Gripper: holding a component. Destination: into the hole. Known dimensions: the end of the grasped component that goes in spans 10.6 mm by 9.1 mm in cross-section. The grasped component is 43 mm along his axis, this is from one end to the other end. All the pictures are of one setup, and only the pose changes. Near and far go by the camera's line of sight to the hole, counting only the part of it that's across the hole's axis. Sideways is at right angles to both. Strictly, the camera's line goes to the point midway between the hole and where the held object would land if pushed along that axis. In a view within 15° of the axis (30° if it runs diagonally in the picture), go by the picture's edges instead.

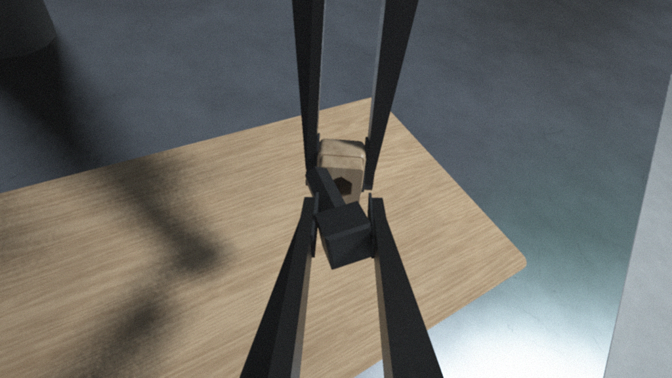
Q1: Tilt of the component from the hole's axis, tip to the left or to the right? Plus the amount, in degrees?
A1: 18° left

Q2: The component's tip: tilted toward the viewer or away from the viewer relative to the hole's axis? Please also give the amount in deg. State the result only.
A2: 0°

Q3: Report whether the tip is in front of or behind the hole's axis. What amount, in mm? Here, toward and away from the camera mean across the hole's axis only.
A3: 6 mm in front
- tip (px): (317,176)
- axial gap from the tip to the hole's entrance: 2 mm

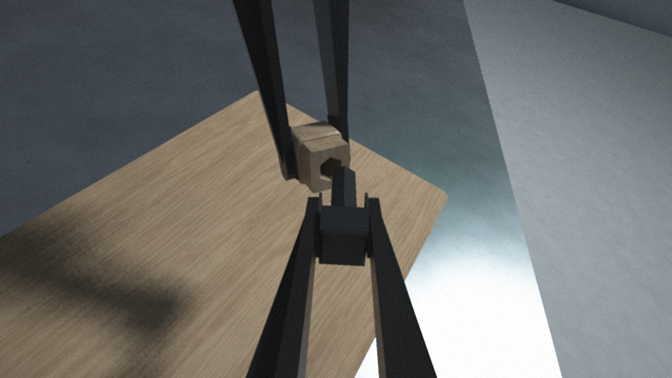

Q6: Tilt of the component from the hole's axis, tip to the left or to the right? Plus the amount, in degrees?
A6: 22° right

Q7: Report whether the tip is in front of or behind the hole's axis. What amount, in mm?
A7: 3 mm behind
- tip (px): (343,176)
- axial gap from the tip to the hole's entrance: 5 mm

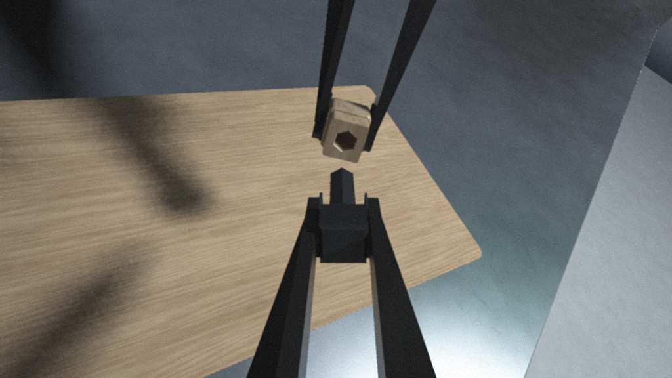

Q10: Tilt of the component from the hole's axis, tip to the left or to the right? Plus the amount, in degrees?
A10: 1° left

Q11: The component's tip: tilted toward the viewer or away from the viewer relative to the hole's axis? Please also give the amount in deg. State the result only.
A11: 3° away

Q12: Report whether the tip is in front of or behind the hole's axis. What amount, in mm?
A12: 4 mm behind
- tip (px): (341,179)
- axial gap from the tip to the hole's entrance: 26 mm

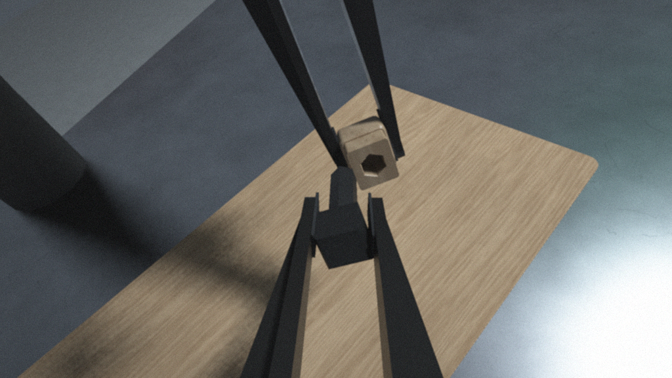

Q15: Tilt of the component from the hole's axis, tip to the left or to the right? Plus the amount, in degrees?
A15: 8° right

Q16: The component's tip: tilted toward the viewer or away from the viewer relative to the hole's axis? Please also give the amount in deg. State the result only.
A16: 0°
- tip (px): (343,176)
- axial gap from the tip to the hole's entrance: 4 mm

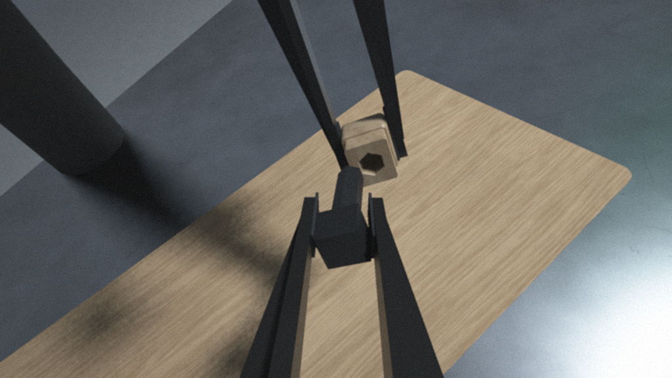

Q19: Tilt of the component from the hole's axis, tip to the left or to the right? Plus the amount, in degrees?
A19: 5° right

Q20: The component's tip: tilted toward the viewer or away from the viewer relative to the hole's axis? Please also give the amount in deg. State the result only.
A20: 1° toward

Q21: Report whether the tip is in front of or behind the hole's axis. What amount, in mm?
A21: 2 mm behind
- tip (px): (350,176)
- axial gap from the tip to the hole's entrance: 5 mm
